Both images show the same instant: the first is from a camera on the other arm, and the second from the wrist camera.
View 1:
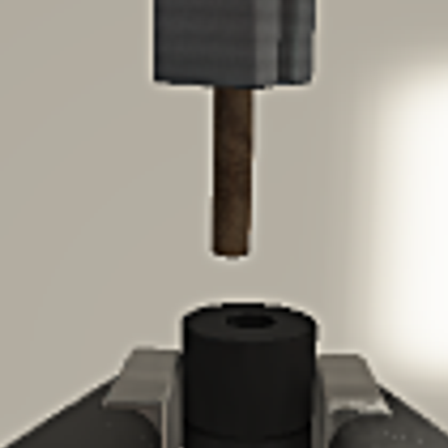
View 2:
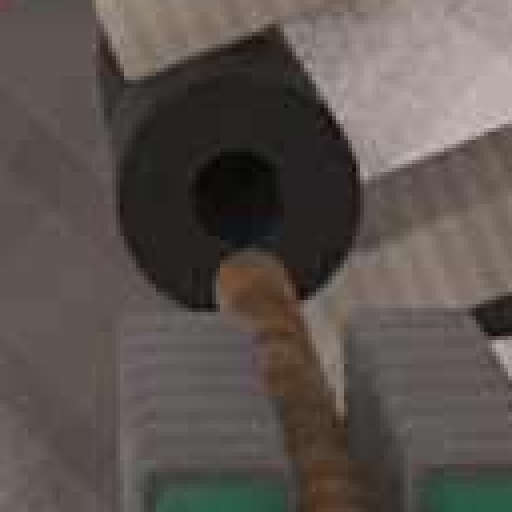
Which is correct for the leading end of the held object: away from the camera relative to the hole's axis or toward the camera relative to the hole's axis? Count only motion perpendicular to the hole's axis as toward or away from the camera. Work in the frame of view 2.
away

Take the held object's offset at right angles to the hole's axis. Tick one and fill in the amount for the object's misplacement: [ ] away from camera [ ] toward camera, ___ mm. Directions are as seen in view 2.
Away from camera, 3.2 mm

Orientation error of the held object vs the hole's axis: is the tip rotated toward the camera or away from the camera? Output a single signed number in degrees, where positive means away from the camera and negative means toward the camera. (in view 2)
0.0

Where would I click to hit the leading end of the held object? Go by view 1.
(230, 253)

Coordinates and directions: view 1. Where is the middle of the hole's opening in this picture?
(249, 320)

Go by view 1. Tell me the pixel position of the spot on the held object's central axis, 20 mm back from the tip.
(233, 113)

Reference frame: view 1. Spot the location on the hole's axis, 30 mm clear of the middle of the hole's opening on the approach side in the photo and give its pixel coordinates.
(255, 114)

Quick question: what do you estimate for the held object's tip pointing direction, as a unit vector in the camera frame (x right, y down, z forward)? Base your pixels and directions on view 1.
[-0.04, 0.94, 0.35]

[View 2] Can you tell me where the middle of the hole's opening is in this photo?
(239, 198)

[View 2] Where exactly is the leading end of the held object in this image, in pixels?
(251, 285)

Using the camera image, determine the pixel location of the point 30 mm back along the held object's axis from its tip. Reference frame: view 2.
(313, 477)

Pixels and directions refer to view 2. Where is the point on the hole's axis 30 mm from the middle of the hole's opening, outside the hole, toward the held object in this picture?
(292, 350)

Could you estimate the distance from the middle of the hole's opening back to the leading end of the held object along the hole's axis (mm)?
9.8 mm

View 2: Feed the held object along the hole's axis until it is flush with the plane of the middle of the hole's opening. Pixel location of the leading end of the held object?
(236, 240)

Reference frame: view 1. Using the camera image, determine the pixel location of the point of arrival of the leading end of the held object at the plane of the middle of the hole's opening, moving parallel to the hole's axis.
(229, 317)

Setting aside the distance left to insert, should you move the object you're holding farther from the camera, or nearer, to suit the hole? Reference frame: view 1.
Nearer

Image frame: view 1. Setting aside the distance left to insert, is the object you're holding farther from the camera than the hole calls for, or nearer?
Farther
